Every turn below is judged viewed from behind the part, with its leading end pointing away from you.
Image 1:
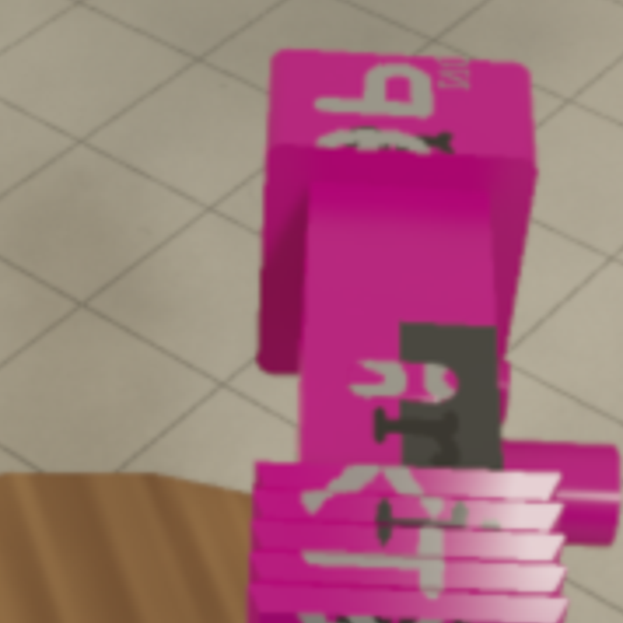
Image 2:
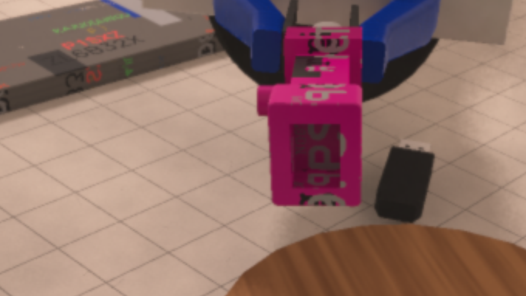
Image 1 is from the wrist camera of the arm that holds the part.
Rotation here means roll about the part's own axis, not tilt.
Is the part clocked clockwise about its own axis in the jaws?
yes
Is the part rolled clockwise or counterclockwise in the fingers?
clockwise
